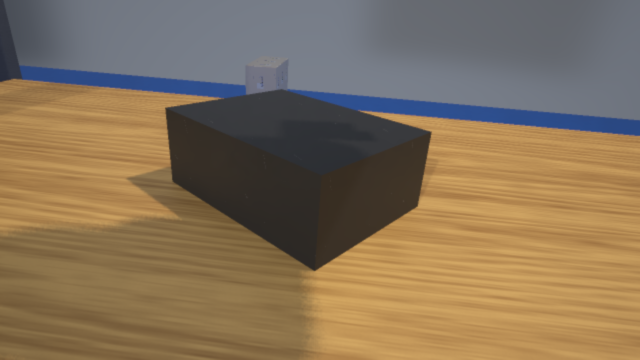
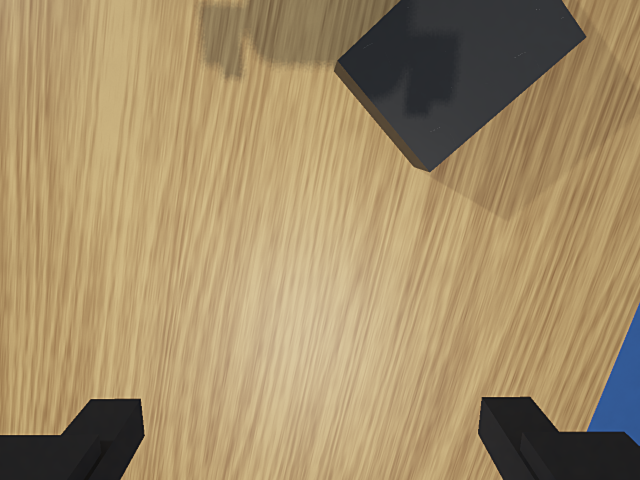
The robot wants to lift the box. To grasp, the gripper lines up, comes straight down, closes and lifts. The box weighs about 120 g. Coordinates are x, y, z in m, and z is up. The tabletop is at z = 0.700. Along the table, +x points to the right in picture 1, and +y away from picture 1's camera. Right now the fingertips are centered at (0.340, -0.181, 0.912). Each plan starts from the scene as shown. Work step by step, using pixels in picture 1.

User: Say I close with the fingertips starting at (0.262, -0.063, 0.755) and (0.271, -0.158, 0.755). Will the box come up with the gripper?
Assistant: Open fingertips: (388, 92) and (443, 144)
Their height above the table: 0.055 m
Way in: clear.
Between the pads: nothing. They close 0.009 m short of it.
Answer: No

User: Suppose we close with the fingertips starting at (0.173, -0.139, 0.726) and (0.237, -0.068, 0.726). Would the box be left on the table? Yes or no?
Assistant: Open fingertips: (223, 174) and (344, 135)
Their height above the table: 0.026 m
Way in: clear.
The fingers overlap it by 0.020 m from their tips.
Width at the pads: 0.088 m
Once gripped, the pads press on it head-on.
Weight: about 120 g
Center of mass: (294, 158), 0.002 m horizontally from the middle of where it's gripped
The pads can hold that.
Answer: No

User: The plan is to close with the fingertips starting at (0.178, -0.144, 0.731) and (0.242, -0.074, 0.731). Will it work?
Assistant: Open fingertips: (231, 170) and (353, 132)
Their height above the table: 0.031 m
Way in: clear.
The fingers overlap it by 0.015 m from their tips.
Width at the pads: 0.088 m
Once gripped, the pads press on it head-on.
Weight: about 120 g
Center of mass: (294, 158), 0.006 m horizontally from the middle of where it's gripped
The pads can hold that.
Answer: Yes
